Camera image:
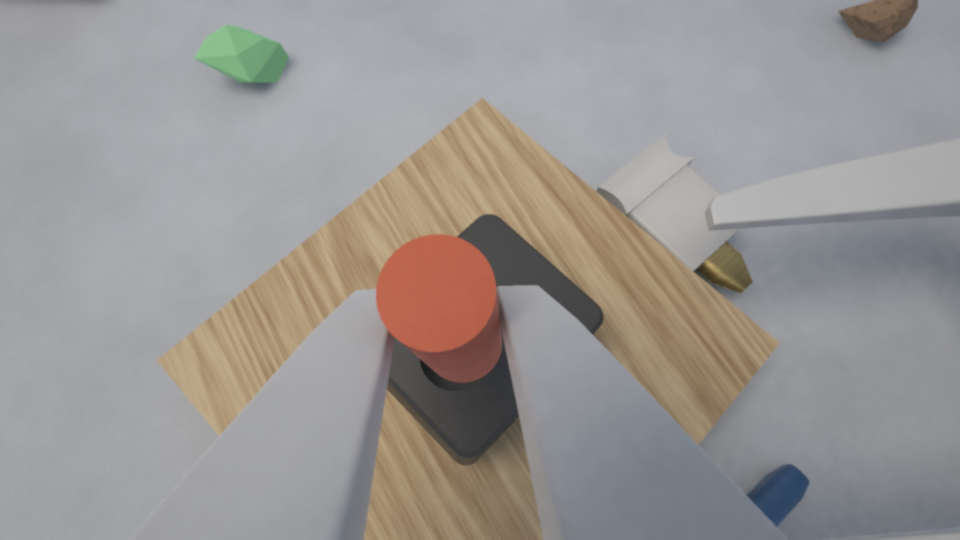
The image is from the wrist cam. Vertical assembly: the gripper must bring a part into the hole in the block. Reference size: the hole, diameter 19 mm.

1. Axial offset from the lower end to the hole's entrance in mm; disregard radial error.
Can't tell exactly when looking along the axis: probably 17 to 34 mm. A side view would help.

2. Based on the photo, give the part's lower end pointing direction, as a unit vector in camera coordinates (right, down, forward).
[0.06, 0.28, 0.96]

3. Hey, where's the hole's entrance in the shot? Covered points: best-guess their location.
[455, 355]

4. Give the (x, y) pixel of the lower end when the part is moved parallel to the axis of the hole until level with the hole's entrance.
[461, 368]

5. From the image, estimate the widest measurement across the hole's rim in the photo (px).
71

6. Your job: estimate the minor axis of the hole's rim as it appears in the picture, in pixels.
69

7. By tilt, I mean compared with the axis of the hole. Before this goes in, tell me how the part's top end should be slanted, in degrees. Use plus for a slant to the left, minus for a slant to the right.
-6°

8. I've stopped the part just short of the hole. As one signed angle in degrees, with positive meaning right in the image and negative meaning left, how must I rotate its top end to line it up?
6°

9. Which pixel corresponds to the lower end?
[462, 342]

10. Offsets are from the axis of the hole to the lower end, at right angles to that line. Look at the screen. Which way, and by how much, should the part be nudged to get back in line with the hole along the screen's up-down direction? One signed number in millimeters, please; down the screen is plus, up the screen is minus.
-3.6 mm

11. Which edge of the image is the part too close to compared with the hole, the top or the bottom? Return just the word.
bottom

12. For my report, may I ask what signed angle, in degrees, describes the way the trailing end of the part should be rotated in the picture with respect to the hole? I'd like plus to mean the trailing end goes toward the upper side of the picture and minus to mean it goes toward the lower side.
+6°

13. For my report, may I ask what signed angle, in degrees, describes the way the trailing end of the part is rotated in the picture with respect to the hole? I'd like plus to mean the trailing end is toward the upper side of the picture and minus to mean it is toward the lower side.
-6°

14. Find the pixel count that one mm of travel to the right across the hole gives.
3.8

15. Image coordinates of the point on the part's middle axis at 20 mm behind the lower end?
[454, 326]

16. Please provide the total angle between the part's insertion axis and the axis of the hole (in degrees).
8
